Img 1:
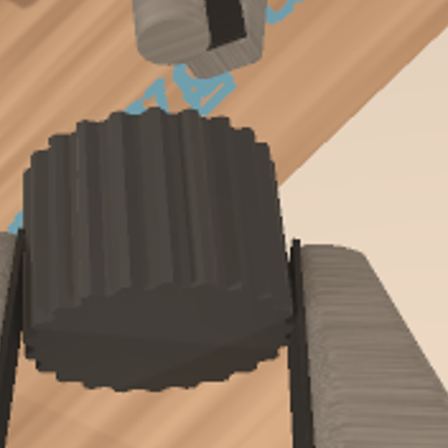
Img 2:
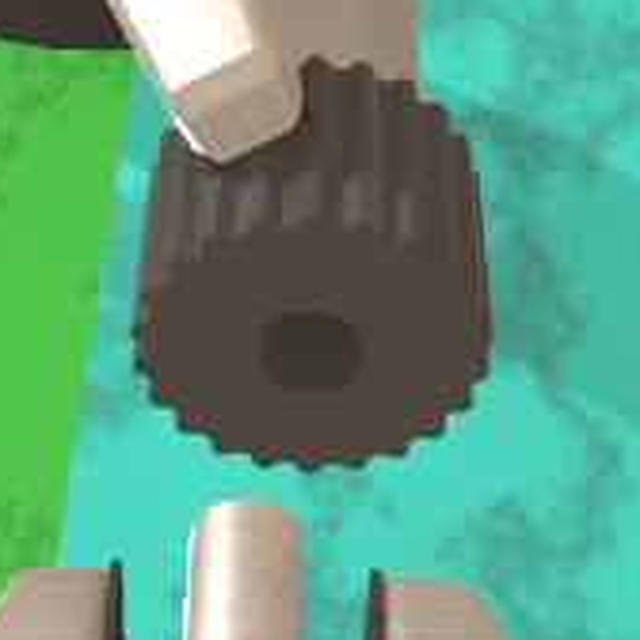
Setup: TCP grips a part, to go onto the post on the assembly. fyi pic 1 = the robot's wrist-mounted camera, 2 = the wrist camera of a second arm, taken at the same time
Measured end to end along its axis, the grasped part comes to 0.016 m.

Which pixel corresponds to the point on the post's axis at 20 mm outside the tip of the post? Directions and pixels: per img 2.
(254, 321)
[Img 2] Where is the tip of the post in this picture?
(247, 539)
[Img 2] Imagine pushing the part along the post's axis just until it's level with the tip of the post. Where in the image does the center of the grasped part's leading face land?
(311, 480)
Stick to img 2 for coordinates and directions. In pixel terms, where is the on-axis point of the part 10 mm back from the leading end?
(313, 249)
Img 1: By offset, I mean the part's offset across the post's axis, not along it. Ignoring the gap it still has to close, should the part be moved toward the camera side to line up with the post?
Yes
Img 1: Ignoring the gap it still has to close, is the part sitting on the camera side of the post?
No
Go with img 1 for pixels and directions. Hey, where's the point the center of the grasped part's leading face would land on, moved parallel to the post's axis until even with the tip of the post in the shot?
(138, 80)
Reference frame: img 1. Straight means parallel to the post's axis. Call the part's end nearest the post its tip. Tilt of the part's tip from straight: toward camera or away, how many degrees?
Toward, 2°
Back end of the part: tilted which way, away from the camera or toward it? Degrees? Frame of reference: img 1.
Away from the camera, 2°
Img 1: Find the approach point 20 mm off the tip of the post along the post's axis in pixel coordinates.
(198, 228)
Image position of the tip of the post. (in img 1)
(173, 42)
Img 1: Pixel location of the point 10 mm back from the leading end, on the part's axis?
(156, 275)
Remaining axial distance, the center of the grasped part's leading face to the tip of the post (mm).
11.1 mm
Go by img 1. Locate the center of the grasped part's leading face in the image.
(149, 176)
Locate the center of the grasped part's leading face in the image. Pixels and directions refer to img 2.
(311, 353)
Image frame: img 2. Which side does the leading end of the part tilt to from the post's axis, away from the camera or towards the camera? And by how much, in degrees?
2 degrees away
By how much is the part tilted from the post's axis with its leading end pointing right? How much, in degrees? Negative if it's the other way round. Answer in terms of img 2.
-1
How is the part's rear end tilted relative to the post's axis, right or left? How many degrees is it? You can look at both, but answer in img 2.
1 degree right
